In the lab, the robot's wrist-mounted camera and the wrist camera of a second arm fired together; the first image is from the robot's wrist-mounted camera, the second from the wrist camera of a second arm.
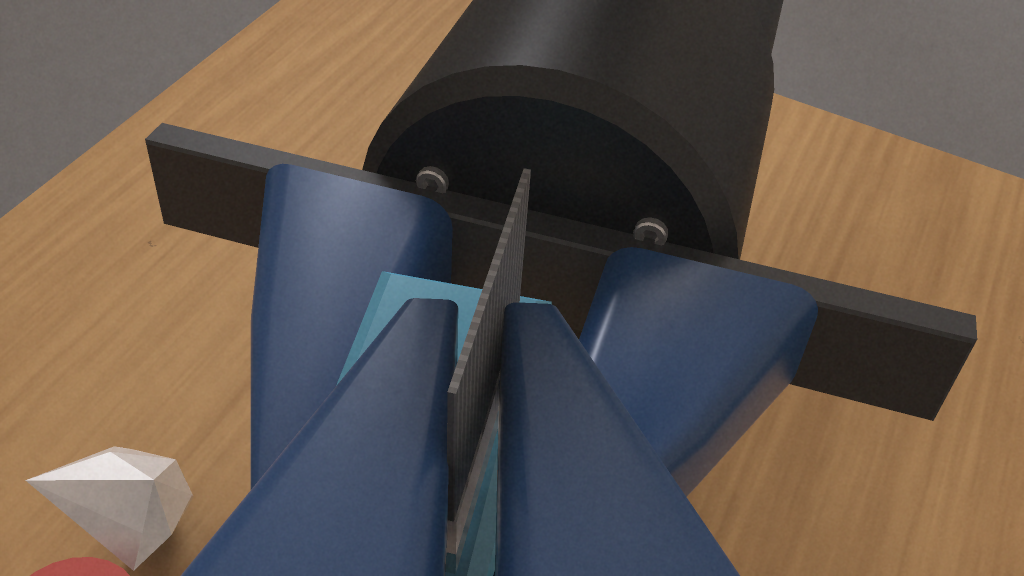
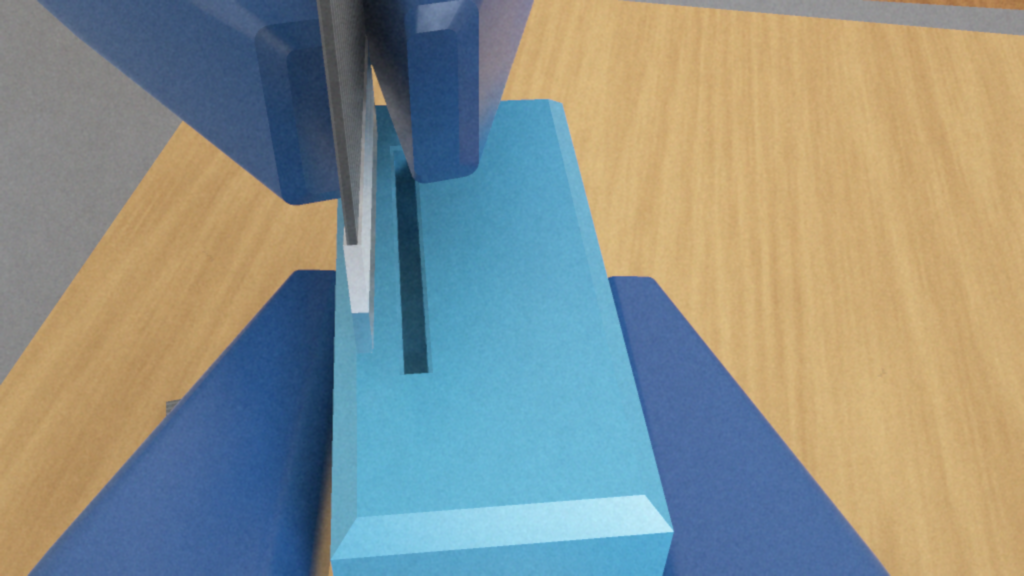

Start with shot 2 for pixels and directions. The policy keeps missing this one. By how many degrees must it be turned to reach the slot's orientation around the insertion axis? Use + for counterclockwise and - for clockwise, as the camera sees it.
2°
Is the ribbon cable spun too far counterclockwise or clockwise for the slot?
Clockwise
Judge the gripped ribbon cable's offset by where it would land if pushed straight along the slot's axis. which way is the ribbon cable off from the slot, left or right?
left
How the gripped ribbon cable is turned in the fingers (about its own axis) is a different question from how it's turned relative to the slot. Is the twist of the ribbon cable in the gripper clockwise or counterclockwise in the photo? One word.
clockwise
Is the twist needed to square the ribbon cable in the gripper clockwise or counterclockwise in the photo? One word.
counterclockwise
